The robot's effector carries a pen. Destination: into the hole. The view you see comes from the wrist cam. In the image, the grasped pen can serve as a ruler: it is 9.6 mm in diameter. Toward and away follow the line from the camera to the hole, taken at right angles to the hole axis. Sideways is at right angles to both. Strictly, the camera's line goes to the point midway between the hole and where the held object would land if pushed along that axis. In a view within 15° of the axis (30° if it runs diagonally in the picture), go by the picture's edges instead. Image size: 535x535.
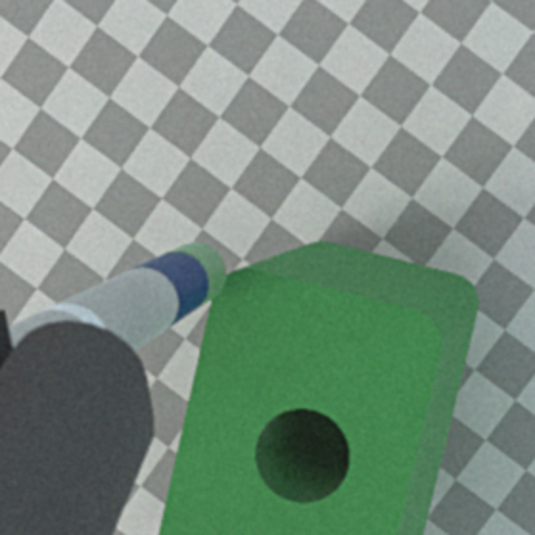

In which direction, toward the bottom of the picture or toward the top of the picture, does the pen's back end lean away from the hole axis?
down
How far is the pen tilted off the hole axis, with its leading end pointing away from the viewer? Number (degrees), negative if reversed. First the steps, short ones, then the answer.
Leading end at [197, 272]
30 mm back along its center line: [139, 304]
If it were straight, that would be at [126, 295]
The difference has a component of 6.4 px toward the viewer
At about 7.23 px/mm, that's 6.4 / 7.23 = 0.9 mm
Its back end leans asin(0.9 / 30) = 2° that way, so its leading end points away from the viewer
So: 2
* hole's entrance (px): [302, 455]
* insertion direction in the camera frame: [0.06, -0.07, 1.00]
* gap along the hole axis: 2.1 mm
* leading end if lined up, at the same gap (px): [299, 459]
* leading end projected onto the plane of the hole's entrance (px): [201, 270]
